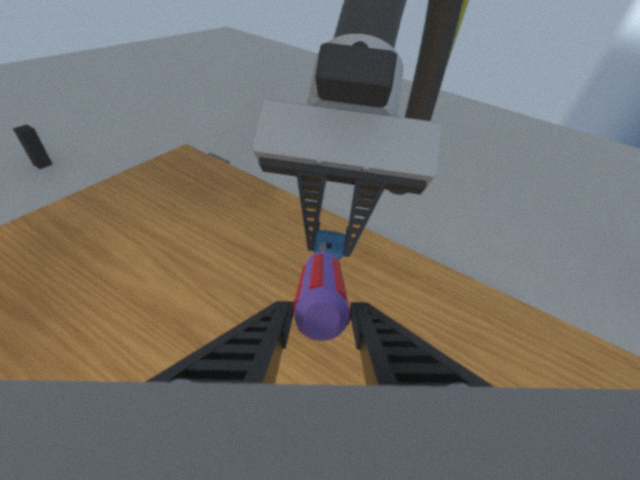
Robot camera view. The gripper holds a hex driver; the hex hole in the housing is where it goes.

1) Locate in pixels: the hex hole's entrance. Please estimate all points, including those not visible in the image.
[328, 245]
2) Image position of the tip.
[323, 244]
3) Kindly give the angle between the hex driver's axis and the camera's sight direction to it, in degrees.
11
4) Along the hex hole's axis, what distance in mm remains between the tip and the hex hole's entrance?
Unclear when looking along the axis: probably 0 to 14 mm. A side view would help.
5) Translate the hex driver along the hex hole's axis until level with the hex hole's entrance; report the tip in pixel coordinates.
[323, 243]
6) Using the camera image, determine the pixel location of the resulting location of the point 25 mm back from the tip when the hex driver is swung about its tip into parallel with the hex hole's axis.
[320, 246]
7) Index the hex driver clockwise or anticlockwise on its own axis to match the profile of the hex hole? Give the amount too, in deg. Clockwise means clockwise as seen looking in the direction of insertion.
Can't tell exactly from this view: probably between 0° and 38° anticlockwise. I'd look again from closer, or from another side.
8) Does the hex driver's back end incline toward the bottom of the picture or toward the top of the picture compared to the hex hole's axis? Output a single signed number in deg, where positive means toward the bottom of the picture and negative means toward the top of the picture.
+8
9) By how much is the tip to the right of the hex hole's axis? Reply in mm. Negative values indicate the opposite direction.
-3.3
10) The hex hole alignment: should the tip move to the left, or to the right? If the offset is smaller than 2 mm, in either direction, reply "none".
right
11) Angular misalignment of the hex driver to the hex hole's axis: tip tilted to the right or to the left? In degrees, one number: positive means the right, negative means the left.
-4
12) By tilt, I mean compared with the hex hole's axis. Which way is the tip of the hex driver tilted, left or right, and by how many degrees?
Left, 4 degrees
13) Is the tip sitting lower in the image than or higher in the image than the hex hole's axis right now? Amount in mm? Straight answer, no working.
1.1 mm higher
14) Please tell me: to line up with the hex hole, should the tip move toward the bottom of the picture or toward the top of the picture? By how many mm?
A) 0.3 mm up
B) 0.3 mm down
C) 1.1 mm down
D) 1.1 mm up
C
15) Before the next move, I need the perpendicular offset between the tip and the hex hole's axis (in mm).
3.5
